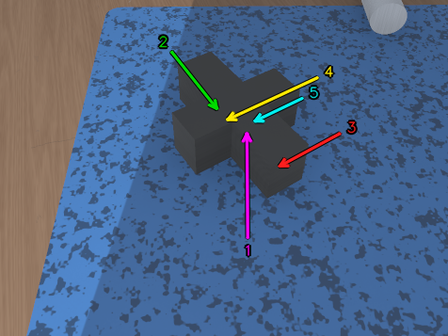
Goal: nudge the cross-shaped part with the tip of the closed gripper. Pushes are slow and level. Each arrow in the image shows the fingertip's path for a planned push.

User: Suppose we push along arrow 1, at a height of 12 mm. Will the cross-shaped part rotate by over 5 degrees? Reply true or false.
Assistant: true
